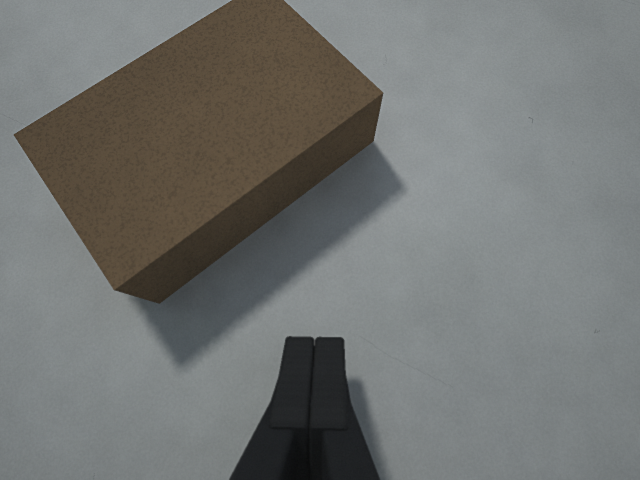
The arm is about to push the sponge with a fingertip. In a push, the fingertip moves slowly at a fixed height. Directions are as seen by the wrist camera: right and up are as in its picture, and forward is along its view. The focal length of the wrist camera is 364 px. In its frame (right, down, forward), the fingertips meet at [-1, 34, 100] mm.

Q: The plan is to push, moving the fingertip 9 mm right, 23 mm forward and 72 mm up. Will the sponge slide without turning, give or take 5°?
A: No.

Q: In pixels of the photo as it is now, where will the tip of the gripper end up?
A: [342, 127]

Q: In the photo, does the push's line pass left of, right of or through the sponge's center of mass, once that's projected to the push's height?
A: Right of it
